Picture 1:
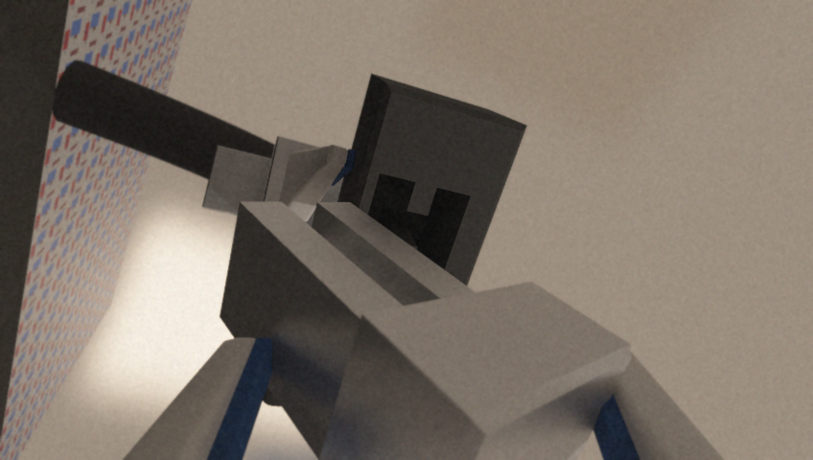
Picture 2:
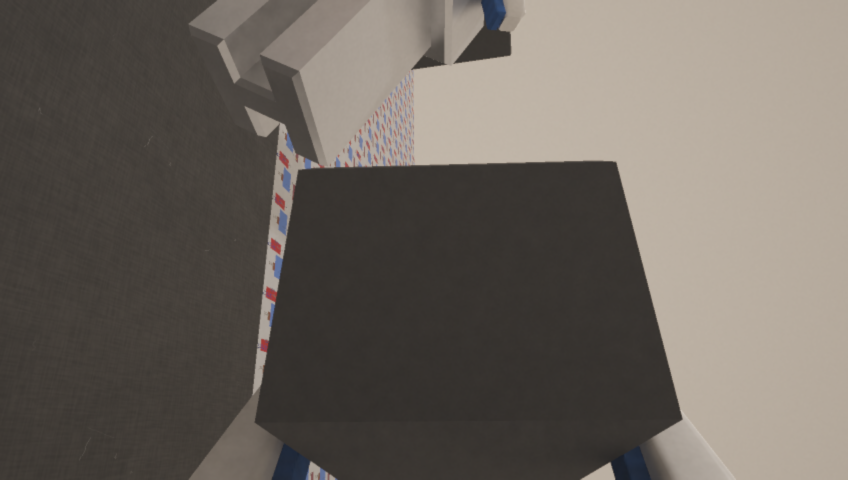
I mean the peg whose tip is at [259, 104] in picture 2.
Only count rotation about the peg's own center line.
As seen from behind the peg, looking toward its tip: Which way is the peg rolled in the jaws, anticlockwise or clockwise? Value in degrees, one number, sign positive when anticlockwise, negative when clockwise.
-22
